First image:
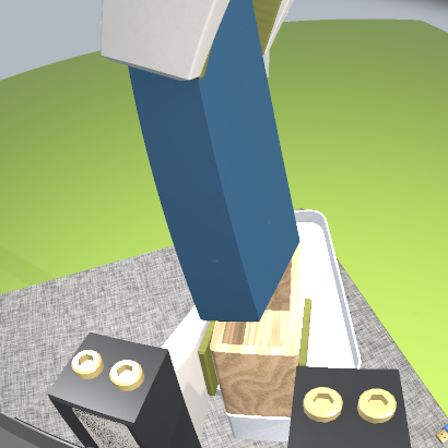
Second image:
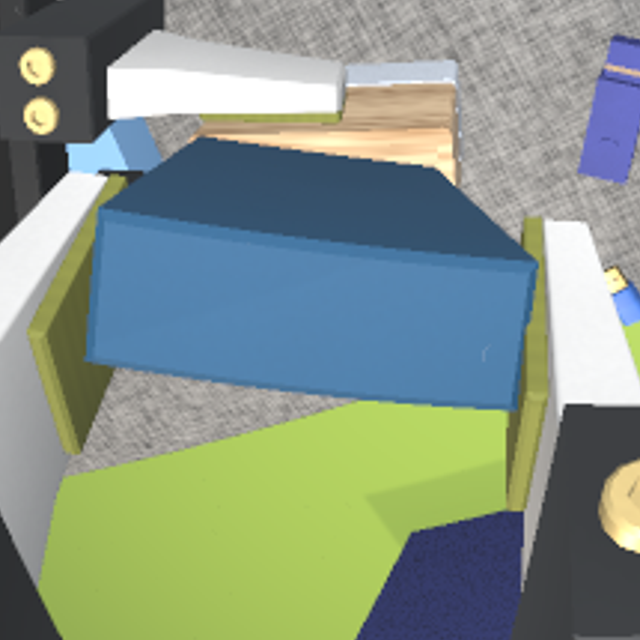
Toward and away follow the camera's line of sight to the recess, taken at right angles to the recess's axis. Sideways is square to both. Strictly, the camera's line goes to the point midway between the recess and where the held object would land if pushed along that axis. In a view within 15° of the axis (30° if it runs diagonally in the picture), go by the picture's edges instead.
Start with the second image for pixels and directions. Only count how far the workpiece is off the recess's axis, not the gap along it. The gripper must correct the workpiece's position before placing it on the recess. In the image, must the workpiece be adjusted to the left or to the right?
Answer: To the right

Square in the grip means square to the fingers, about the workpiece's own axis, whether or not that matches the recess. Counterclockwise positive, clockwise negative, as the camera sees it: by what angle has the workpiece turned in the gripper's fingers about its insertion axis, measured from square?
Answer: -3°

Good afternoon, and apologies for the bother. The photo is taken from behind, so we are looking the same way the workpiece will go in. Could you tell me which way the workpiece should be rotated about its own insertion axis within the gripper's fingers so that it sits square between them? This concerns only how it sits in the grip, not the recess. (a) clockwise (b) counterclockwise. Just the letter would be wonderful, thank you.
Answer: b

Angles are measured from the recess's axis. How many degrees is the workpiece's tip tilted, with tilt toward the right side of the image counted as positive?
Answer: -3°

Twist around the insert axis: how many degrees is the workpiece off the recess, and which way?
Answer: 11°, clockwise

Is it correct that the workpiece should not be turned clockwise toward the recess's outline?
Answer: Yes

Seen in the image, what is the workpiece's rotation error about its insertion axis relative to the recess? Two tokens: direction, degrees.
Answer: clockwise 11

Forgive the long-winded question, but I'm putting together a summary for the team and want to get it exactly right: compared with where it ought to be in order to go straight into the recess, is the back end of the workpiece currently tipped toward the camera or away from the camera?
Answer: Toward
